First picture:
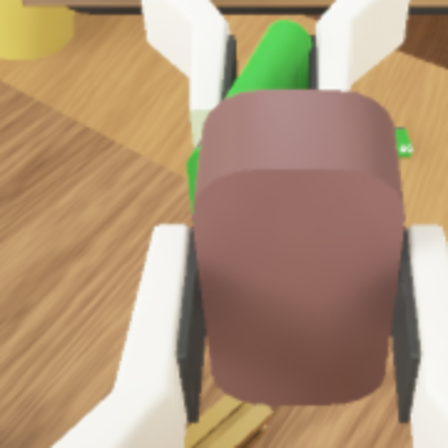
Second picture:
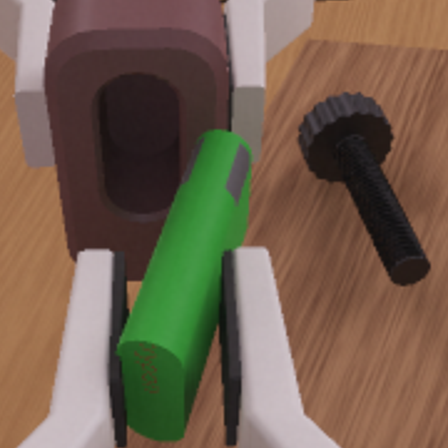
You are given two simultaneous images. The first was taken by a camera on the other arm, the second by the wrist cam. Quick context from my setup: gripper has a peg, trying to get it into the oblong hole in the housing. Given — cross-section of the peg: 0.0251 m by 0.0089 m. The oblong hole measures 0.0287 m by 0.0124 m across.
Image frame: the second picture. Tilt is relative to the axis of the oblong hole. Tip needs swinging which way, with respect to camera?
Away from the camera.
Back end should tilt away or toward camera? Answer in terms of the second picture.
toward
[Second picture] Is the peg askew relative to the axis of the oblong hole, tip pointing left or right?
Right
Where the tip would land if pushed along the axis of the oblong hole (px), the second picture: [221, 181]
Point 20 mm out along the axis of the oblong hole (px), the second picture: [139, 245]
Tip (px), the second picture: [222, 188]
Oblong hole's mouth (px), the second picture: [140, 153]
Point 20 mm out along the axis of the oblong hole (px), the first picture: [297, 109]
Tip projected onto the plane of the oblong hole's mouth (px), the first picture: [215, 220]
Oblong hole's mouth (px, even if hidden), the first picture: [297, 192]
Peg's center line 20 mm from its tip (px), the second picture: [190, 283]
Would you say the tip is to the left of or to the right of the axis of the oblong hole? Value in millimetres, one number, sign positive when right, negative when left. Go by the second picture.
12.8
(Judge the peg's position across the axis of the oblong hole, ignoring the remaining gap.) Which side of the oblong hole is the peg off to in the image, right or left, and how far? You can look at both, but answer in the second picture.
Right, 12.8 mm
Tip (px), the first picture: [216, 212]
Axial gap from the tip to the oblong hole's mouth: 1.9 mm
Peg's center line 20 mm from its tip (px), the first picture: [256, 138]
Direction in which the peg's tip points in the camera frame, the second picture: [0.29, -0.74, 0.61]
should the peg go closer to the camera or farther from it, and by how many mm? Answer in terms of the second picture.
closer to the camera, 6.5 mm
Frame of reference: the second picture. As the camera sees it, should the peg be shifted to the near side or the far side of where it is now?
the near side
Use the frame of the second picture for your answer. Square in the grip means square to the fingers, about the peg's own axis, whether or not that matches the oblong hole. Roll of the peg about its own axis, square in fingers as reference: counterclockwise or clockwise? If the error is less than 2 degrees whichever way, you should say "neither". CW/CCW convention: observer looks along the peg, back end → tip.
neither
